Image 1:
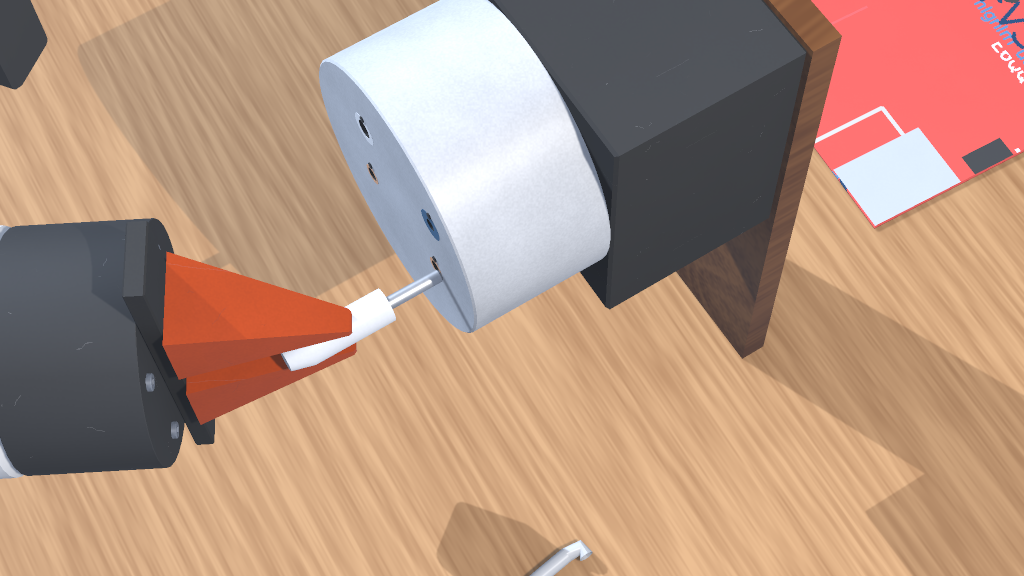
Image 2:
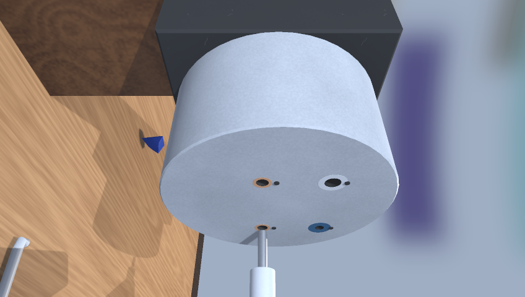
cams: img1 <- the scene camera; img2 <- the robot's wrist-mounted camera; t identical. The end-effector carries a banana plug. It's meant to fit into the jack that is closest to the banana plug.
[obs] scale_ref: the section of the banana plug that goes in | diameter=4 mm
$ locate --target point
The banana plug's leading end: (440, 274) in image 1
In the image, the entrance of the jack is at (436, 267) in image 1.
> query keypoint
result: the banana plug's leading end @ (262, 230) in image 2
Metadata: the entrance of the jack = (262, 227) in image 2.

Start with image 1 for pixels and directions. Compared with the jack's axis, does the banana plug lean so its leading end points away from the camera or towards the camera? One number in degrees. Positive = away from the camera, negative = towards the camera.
0
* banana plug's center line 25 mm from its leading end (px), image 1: (365, 316)
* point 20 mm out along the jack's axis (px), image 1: (376, 300)
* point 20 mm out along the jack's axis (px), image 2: (262, 273)
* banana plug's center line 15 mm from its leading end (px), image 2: (262, 263)
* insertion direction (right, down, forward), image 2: [0.00, -0.79, 0.61]
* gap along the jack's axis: 0 mm
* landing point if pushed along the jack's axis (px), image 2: (262, 230)
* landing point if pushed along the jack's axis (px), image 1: (441, 274)
